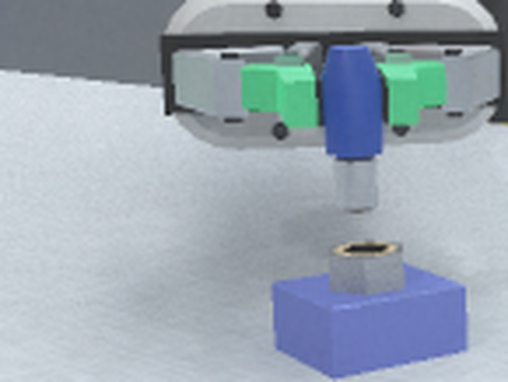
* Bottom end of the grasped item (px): x=357, y=210
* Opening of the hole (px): x=366, y=249
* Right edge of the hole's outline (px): x=388, y=248
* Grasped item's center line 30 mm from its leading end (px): x=351, y=84
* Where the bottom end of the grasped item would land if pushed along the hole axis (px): x=359, y=246

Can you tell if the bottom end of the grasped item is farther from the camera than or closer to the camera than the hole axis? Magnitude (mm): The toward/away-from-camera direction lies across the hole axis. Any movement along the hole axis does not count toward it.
Hard to tell from this view: probably between 10.0 mm closer and 6.0 mm farther. A closer look or another angle would help.

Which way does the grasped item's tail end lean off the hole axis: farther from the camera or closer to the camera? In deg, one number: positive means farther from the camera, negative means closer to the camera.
-1

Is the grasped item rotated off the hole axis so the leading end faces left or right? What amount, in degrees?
Right, 1°
